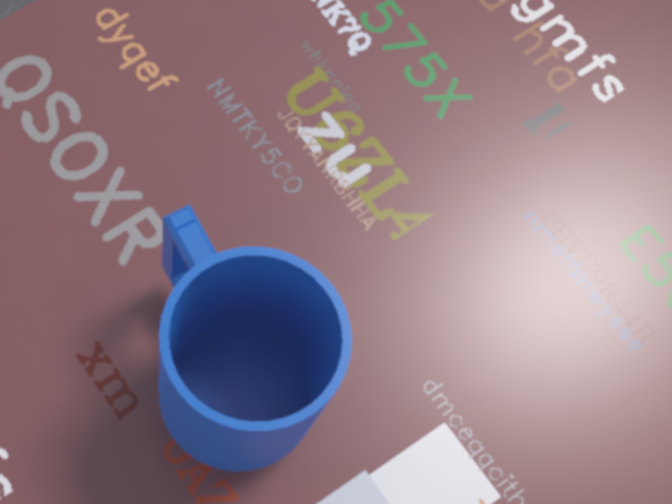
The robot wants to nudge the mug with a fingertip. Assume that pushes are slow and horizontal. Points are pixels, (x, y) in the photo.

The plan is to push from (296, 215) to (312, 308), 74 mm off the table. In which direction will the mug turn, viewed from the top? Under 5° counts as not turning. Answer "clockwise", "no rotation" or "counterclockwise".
clockwise
